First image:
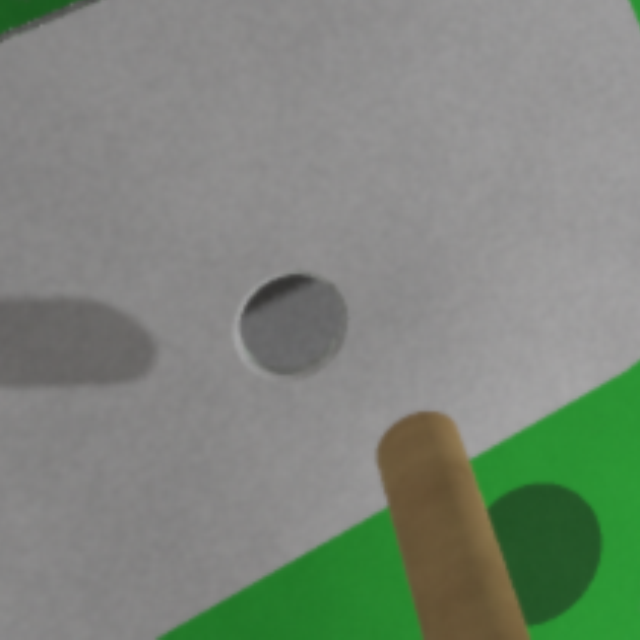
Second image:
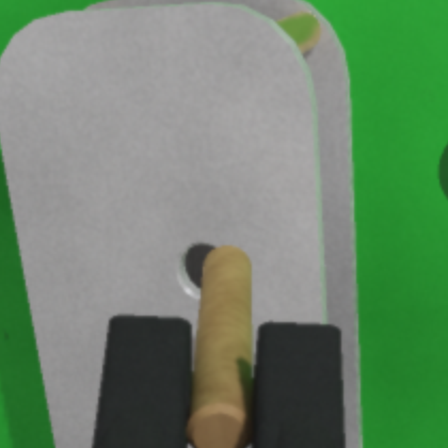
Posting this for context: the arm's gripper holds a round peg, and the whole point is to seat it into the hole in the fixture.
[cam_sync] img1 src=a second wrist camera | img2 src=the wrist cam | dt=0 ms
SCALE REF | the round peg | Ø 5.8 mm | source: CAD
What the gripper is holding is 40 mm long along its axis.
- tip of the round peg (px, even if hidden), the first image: (416, 441)
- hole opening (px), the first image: (291, 326)
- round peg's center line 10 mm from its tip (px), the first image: (447, 543)
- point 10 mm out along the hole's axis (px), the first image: (296, 366)
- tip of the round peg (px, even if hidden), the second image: (227, 266)
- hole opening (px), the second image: (204, 272)
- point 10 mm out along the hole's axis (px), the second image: (174, 298)
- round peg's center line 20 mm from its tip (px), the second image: (224, 337)
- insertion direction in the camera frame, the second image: [0.37, -0.44, 0.82]
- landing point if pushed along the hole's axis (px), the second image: (259, 236)
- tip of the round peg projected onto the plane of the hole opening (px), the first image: (398, 387)

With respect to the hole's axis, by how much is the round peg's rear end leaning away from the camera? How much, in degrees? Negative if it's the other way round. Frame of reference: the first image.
19.8

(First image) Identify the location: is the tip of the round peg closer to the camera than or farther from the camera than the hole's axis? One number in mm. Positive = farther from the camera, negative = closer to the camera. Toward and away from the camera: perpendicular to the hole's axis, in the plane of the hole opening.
7

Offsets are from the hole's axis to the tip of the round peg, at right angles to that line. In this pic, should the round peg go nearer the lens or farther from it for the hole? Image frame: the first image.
Nearer

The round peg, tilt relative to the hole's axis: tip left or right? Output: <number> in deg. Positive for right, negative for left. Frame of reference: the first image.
-0.6

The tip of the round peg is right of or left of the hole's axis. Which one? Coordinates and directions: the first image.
right

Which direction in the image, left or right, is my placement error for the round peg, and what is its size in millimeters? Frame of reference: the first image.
Right, 7 mm

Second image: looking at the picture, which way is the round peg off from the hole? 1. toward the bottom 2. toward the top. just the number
2

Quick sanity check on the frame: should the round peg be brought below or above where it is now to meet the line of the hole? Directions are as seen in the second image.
Below

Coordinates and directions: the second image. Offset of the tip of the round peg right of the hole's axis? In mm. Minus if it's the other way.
8

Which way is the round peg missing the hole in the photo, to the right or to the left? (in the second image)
It's missing it to the right.

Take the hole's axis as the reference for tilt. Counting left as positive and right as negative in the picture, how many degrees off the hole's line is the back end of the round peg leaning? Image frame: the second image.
-19.8°

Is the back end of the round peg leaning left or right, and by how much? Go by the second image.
Right, 19.8°
